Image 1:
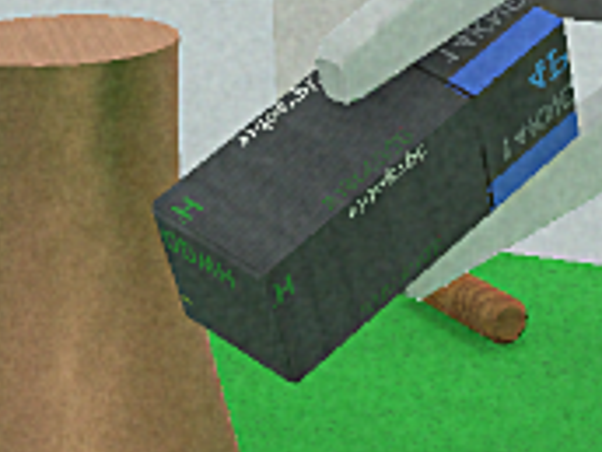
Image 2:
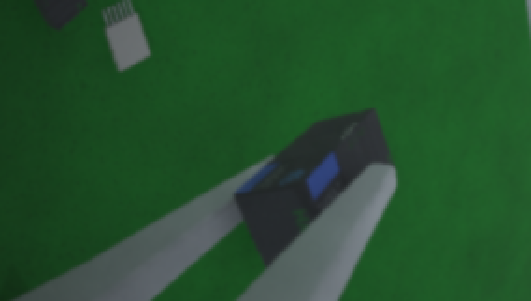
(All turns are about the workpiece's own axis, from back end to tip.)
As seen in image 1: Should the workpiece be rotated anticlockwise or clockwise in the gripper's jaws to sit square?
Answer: Anticlockwise

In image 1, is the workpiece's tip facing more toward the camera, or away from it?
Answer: Toward

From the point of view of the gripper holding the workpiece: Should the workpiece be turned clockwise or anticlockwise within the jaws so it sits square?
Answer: Clockwise
